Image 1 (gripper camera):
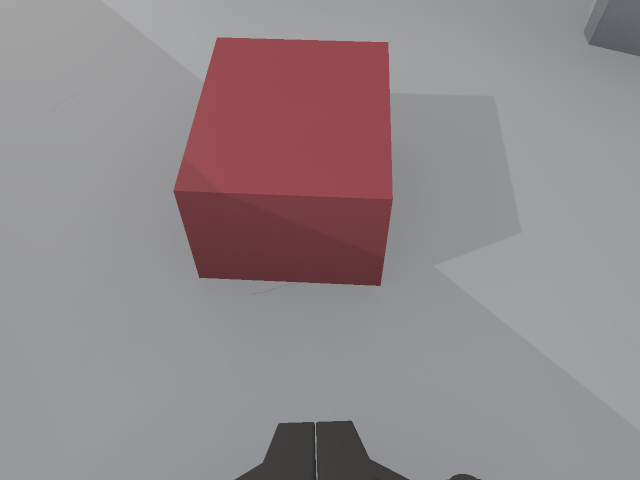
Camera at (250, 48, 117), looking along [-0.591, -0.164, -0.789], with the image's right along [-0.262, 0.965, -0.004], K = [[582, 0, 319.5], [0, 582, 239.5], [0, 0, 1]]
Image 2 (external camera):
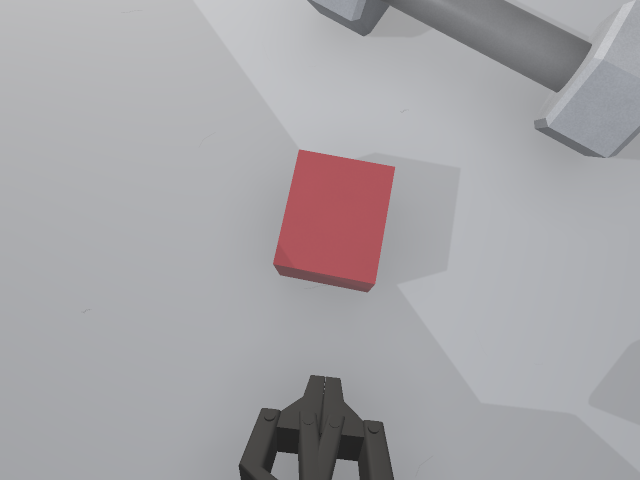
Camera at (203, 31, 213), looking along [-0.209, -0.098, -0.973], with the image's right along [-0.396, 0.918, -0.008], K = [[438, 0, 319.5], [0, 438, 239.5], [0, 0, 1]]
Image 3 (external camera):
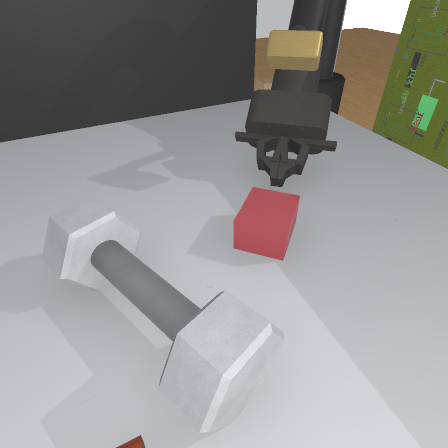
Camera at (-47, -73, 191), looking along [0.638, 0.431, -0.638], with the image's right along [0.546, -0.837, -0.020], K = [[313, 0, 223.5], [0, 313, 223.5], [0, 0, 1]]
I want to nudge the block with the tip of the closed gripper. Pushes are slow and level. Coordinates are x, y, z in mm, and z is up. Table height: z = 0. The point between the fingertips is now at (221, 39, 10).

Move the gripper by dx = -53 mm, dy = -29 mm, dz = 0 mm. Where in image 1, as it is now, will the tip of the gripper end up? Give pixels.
(260, 221)

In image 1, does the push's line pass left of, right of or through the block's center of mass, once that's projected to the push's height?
Left of it

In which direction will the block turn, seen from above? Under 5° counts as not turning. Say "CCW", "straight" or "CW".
CW
